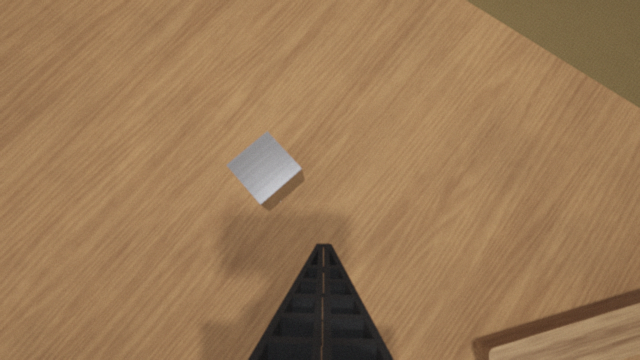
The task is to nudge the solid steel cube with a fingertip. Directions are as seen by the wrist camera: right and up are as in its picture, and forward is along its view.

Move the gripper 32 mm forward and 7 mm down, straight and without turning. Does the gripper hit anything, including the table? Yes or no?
Yes

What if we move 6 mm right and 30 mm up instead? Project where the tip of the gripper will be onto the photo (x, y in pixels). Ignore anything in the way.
(335, 201)

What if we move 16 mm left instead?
(294, 257)
